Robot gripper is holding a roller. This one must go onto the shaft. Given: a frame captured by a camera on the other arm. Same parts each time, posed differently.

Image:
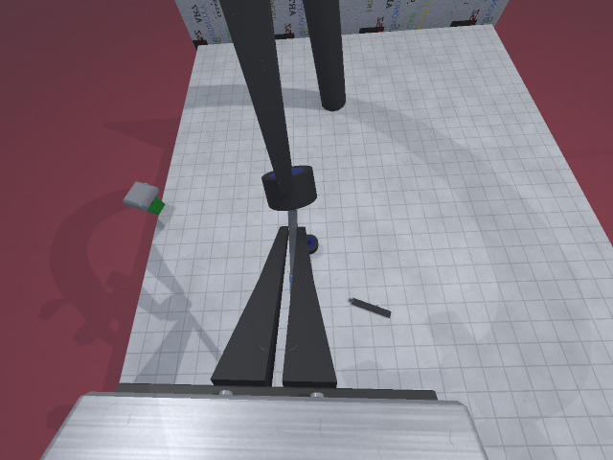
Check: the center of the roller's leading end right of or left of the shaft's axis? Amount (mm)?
Right, 0.5 mm
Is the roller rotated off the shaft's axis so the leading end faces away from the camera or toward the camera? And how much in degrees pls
Toward, 1°
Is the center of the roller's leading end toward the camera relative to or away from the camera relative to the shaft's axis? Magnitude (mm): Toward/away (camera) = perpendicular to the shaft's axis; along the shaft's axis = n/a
Toward, 7.9 mm

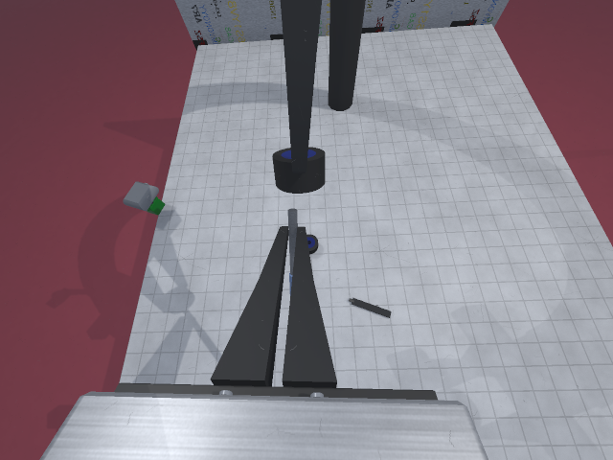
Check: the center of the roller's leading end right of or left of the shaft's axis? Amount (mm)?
Right, 6.0 mm
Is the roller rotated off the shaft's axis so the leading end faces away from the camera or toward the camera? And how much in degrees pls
Away, 7°
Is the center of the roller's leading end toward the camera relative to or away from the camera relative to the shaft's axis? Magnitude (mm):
Toward, 2.6 mm

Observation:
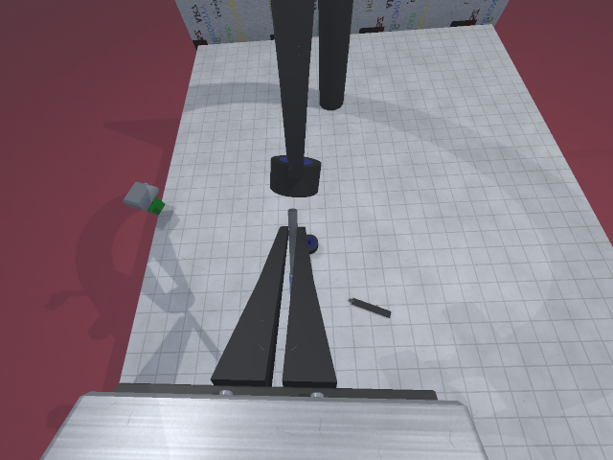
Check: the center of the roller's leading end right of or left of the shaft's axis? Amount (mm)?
Right, 1.5 mm
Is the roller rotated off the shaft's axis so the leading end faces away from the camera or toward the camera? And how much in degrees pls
Away, 1°

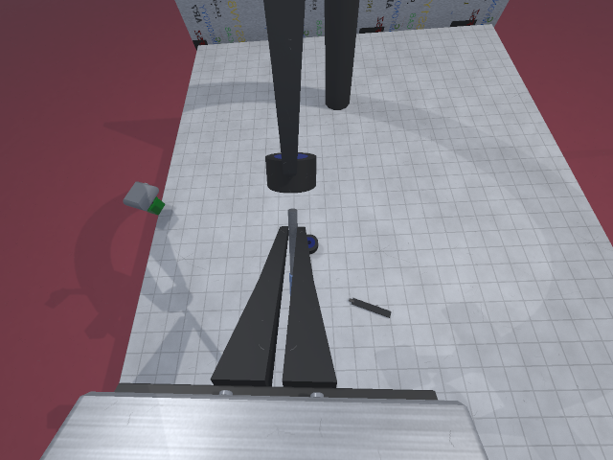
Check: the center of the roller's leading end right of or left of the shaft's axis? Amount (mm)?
0.0 mm
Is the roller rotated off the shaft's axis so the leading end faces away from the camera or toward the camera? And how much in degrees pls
0°
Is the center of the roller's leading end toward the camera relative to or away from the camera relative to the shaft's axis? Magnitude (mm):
0.0 mm

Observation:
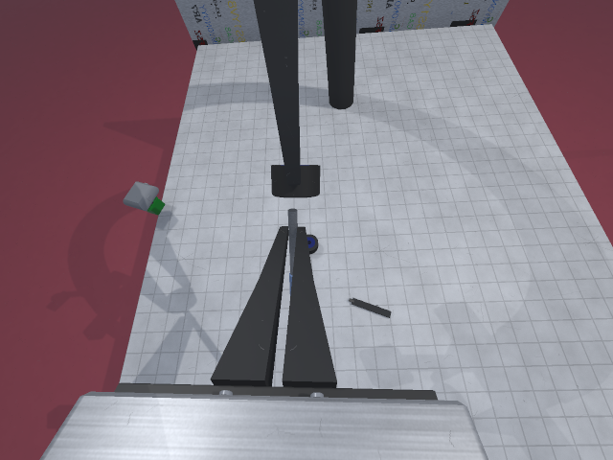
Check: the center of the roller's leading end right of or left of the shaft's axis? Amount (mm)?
Right, 2.7 mm
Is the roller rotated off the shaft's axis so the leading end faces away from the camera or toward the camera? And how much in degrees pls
Toward, 10°
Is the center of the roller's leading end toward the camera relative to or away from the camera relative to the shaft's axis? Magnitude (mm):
Toward, 0.2 mm

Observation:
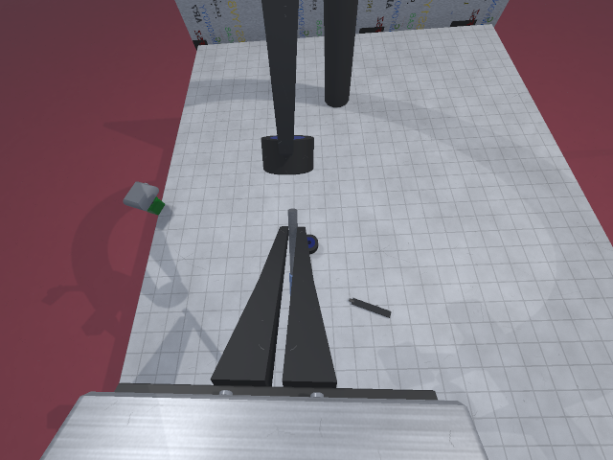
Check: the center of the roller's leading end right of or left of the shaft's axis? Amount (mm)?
Left, 1.8 mm
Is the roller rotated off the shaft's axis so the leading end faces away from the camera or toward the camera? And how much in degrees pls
0°
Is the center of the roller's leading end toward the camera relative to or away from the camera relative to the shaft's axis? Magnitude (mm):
Toward, 0.1 mm

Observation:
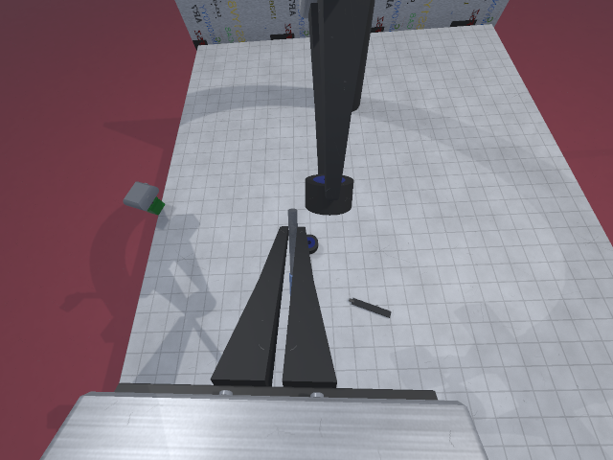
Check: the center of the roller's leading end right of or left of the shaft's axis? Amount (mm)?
Right, 26.2 mm
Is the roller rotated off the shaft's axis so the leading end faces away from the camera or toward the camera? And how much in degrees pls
0°
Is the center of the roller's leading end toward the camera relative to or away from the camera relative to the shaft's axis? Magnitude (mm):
Away, 2.2 mm

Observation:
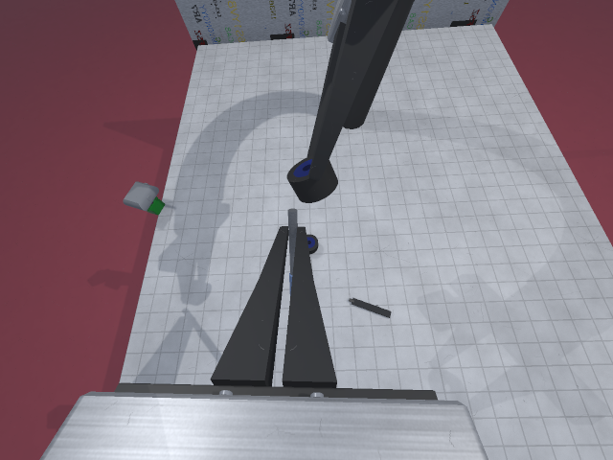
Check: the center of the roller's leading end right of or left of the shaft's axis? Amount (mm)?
Right, 19.4 mm
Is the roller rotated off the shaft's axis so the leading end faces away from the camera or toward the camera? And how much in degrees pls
Away, 15°
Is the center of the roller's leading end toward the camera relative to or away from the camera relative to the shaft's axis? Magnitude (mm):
Away, 19.0 mm
